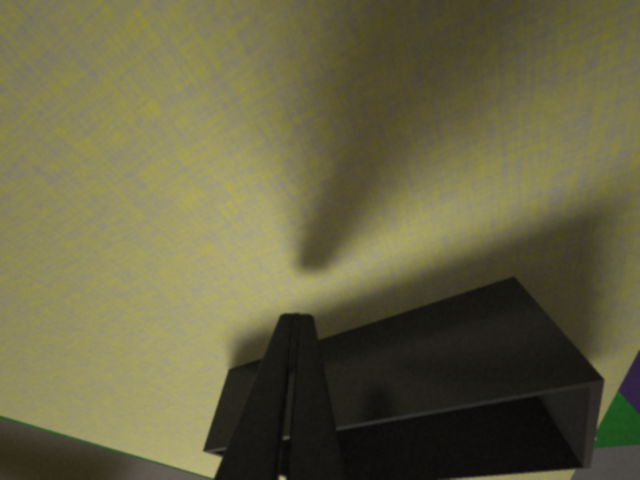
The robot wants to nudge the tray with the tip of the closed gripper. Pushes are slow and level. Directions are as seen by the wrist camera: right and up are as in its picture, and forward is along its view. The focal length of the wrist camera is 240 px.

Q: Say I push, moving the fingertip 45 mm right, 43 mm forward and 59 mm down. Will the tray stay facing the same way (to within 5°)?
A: Yes

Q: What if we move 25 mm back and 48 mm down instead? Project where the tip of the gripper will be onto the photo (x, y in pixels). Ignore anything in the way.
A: (291, 458)

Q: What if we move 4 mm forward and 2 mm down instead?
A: (298, 319)

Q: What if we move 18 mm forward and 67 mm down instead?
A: (300, 422)
